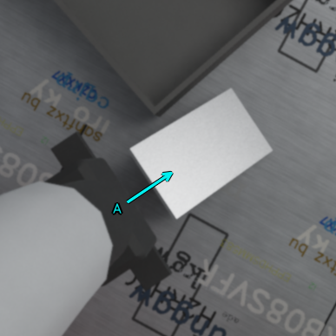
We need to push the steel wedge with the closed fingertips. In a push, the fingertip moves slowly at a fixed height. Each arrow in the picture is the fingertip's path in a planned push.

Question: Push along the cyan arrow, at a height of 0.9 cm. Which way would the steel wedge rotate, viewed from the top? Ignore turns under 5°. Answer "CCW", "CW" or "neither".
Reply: neither
